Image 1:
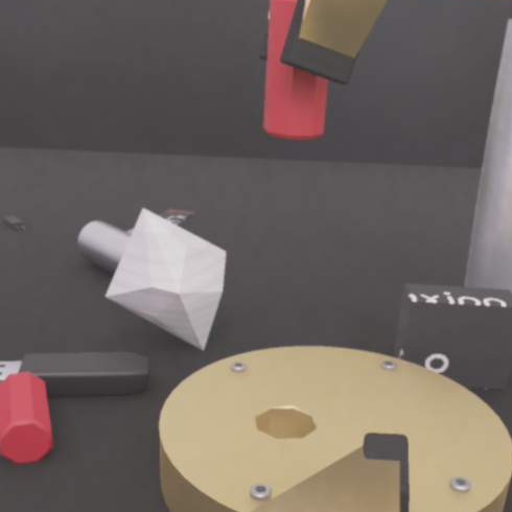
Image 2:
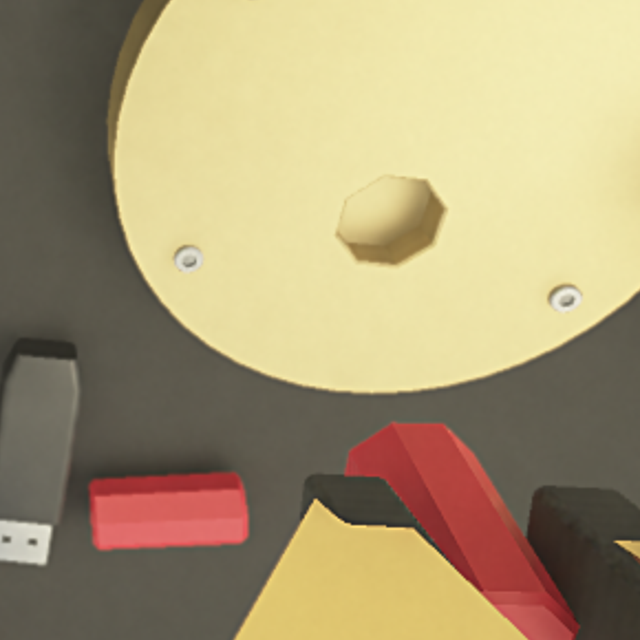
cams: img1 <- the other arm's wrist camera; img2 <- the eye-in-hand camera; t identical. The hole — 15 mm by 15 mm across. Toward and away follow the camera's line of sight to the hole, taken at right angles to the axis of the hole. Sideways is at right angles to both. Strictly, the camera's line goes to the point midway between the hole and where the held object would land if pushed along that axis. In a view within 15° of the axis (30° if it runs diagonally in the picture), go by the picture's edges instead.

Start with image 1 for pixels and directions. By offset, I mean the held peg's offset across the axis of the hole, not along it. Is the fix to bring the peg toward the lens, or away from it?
Toward the lens, 16.7 mm.
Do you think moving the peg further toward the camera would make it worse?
No
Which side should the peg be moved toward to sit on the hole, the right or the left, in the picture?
right
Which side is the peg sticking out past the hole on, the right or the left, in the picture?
left
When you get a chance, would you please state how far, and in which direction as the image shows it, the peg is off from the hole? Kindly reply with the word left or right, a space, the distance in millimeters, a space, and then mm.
left 3.0 mm
